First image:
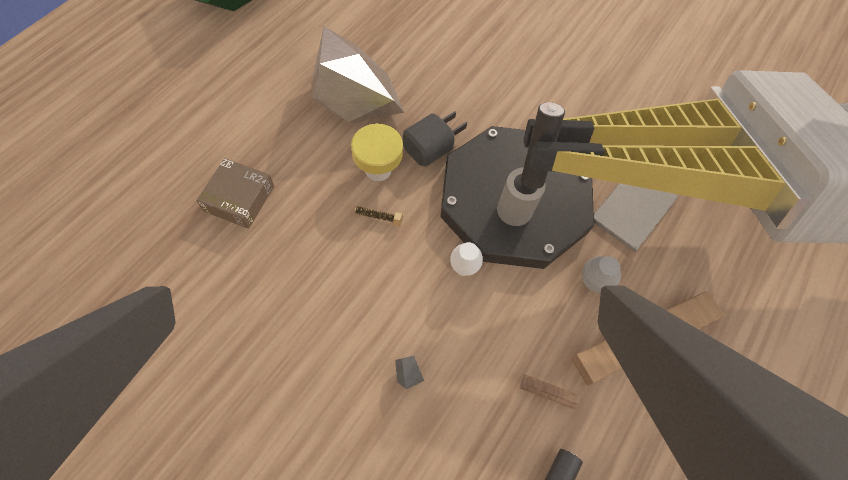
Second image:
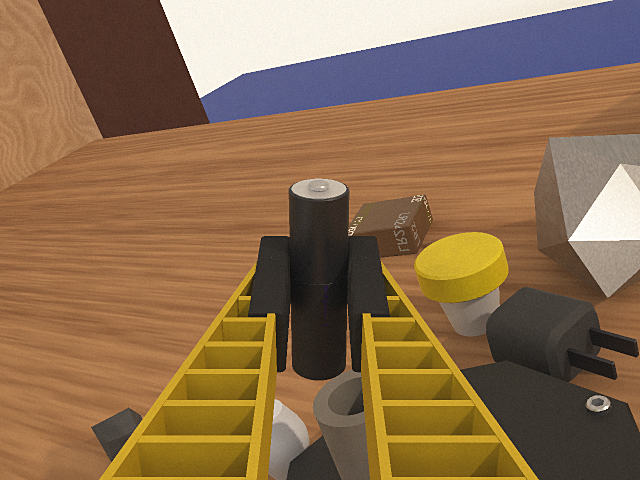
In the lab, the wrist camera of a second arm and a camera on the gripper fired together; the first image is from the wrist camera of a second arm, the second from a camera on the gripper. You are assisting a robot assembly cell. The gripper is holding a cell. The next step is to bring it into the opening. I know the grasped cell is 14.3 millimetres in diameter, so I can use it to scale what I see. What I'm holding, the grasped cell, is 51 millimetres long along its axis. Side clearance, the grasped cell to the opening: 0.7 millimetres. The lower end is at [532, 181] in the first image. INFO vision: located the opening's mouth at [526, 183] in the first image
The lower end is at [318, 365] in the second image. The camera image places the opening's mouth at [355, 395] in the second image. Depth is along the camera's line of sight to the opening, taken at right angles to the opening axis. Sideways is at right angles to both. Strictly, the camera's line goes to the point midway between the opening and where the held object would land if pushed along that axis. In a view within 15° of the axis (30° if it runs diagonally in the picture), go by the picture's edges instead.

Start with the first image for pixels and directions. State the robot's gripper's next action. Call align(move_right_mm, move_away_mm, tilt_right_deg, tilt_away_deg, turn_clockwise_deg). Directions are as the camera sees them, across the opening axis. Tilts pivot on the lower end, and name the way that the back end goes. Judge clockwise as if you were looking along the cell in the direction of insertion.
align(-3.0, 5.4, 7, -17, 0)

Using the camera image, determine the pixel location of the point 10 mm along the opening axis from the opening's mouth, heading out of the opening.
[529, 175]

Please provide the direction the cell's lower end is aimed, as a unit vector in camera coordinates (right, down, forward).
[-0.05, 0.69, 0.72]

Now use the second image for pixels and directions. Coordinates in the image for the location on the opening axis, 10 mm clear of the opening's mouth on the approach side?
[344, 366]

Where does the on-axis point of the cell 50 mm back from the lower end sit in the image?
[318, 188]

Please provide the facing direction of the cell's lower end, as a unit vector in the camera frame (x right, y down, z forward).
[0.00, 0.91, 0.42]

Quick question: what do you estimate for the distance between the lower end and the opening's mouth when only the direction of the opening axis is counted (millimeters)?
12.6 mm

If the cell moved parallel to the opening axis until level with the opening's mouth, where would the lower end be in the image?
[333, 402]

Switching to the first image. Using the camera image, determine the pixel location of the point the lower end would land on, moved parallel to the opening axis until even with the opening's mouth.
[527, 192]

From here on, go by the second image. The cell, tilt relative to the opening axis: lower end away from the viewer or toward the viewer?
Away

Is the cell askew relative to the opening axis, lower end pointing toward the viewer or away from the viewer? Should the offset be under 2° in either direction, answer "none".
Away
